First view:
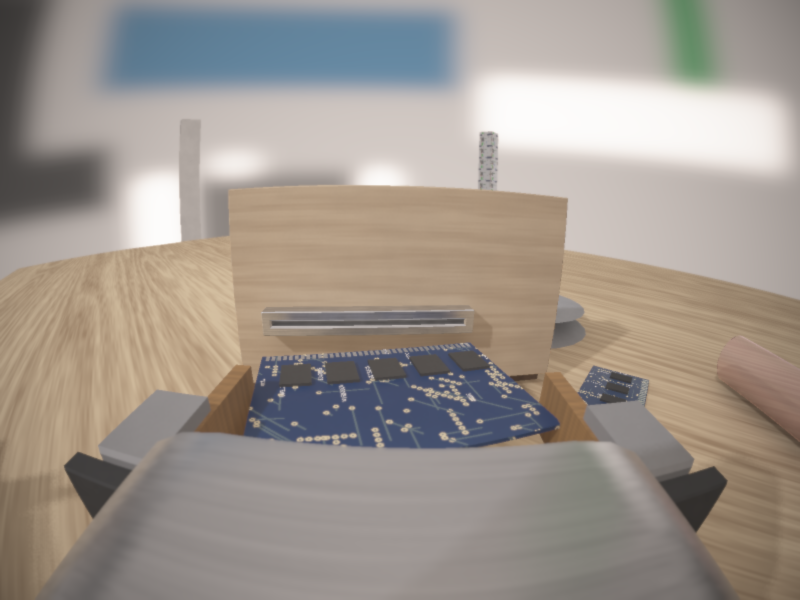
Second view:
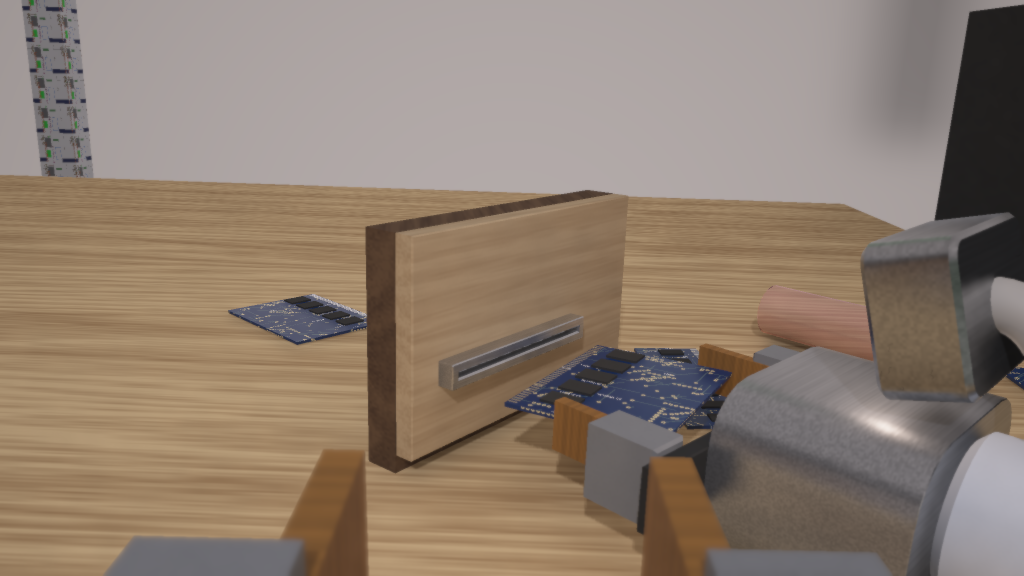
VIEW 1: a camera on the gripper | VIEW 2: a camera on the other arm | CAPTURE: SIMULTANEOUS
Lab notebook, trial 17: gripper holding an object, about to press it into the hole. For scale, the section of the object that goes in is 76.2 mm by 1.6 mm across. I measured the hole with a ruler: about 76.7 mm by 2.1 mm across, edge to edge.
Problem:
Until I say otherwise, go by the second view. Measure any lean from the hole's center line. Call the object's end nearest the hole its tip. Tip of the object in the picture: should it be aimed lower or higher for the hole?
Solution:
higher
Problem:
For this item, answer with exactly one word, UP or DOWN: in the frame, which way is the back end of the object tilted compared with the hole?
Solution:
UP
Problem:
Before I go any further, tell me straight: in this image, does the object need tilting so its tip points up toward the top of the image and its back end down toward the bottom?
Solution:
Yes
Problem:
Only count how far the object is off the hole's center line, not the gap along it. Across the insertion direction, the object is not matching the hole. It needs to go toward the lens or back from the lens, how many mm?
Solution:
Toward the lens, 2.4 mm.
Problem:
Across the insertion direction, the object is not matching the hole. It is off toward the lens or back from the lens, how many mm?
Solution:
Back from the lens, 2.4 mm.
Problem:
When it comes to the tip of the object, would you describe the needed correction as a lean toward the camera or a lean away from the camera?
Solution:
Away
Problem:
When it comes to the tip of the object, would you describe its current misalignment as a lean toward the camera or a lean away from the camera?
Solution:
Toward
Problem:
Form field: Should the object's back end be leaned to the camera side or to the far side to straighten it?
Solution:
The back end should be leaned 7° to the camera side.
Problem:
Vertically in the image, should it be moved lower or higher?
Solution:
Higher
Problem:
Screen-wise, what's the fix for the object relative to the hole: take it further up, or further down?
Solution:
Take it further up on the screen.
